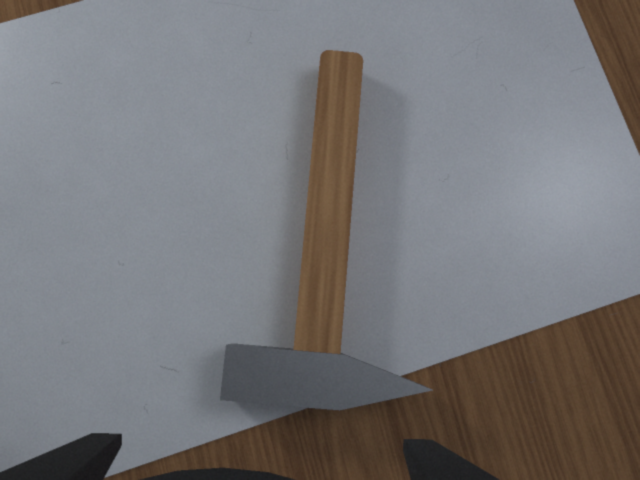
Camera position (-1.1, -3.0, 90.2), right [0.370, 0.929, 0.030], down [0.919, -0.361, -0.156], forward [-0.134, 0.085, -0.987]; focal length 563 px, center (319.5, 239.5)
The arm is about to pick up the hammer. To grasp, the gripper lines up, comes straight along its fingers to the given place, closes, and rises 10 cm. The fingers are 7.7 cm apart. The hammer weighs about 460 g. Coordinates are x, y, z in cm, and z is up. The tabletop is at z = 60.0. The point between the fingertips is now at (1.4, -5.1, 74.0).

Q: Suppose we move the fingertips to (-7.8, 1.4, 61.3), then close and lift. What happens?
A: It swings in the fingers, since they grip too far from its center of mass.
